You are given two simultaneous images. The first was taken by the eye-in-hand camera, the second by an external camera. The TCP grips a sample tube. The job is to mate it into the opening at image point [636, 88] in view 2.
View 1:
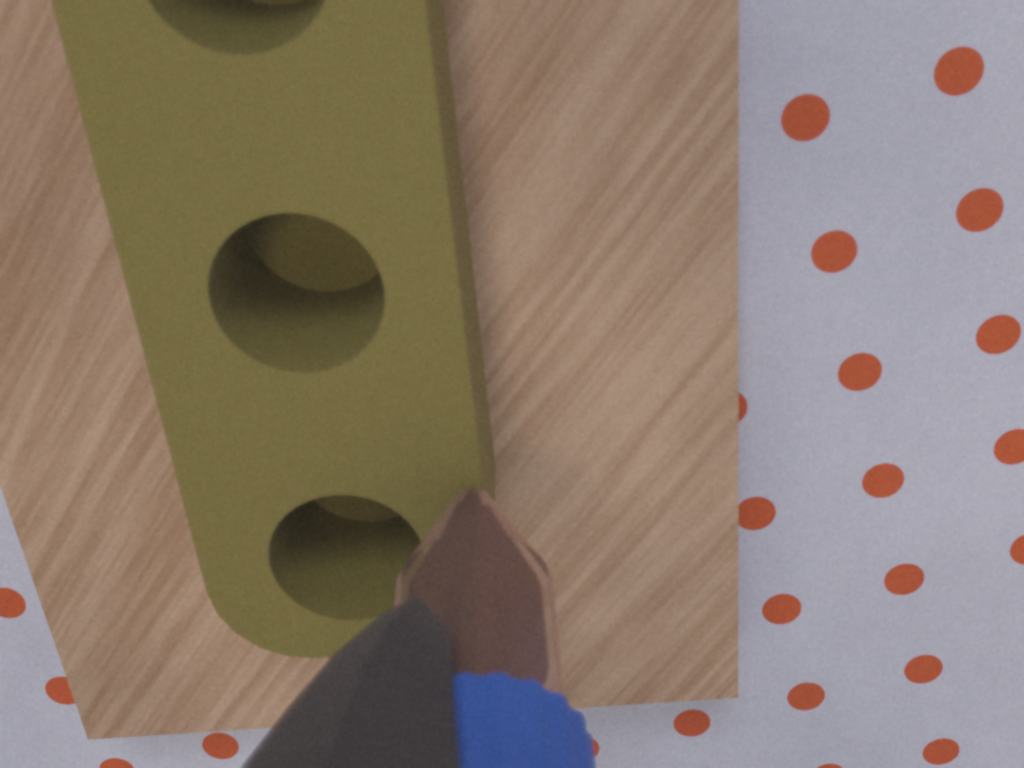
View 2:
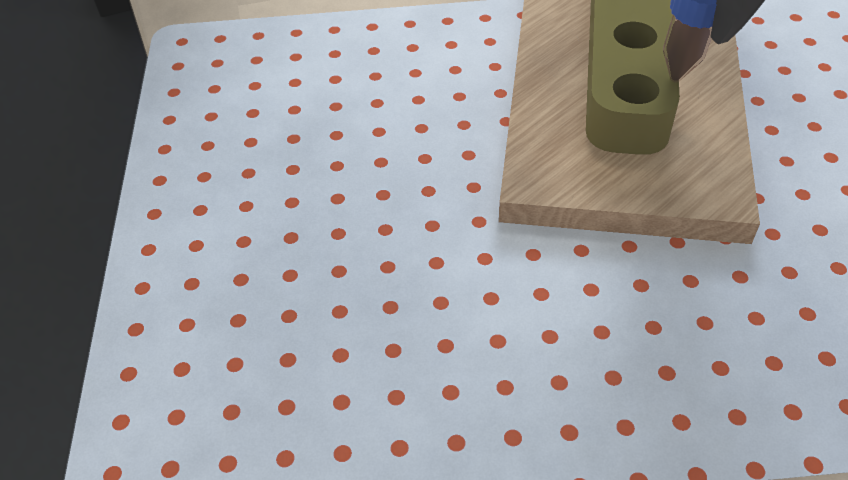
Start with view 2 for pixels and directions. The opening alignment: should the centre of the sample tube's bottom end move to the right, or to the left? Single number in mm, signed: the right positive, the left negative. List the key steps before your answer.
Tip at [675, 78], opening at [636, 88]
Gap along the axis ≈ 0.3 mm
Pushed straight in, it lands at [675, 79]
Its miss has a component of 36.2 px to the right
Scale that way ≈ 2.41 px/mm
Offset = 36.2 / 2.41 = 15.0 mm
=> -15.0
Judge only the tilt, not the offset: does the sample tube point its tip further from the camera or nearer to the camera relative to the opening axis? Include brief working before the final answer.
Tip at [675, 78]
30 mm back along its center line: [693, 24]
If it were straight, that would be at [689, 20]
The difference has a component of 3.4 px nearer to the camera
At about 1.53 px/mm, that's 3.4 / 1.53 = 2.2 mm
Its rear end leans asin(2.2 / 30) = 4° that way, so its tip points further from the camera
=> further
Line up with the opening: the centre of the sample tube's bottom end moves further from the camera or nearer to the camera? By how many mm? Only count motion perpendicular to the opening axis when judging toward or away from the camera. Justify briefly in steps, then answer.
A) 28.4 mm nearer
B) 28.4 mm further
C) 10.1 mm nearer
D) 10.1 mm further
View 2: tip at [675, 78], opening at [636, 88]
View 1: tip at [472, 501], opening at [346, 559]
Let g be the gap along the axis, d the offset away from view 2's camera, and s the offset to the right in view 2
s ≈ 15.0 mm
In view 2 it looks 6.5 mm out along the axis: 0.77 g + 0.64 d - 0.02 s = 6.5
In view 1 it looks -9.3 mm out along the axis: 0.62 g - 0.78 d - 0.11 s = -9.3
Solving: g = 0.4 mm, d = 10.1 mm
=> C
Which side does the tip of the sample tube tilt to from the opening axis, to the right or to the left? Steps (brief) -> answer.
Tip at [675, 78]
30 mm back along its center line: [693, 24]
If it were straight, that would be at [689, 20]
The difference has a component of 4.1 px to the right
At about 2.59 px/mm, that's 4.1 / 2.59 = 1.6 mm
Its rear end leans asin(1.6 / 30) = 3° that way, so its tip points to the left
=> left
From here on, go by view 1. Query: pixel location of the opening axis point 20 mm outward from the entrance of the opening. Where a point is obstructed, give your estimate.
[326, 670]
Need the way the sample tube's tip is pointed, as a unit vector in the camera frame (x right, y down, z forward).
[-0.04, -0.56, 0.83]
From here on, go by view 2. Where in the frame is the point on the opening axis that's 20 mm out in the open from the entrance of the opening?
[643, 50]
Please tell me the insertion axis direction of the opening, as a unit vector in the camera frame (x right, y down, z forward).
[0.03, 0.63, 0.78]
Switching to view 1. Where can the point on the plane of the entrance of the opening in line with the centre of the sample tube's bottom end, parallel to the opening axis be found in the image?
[472, 500]
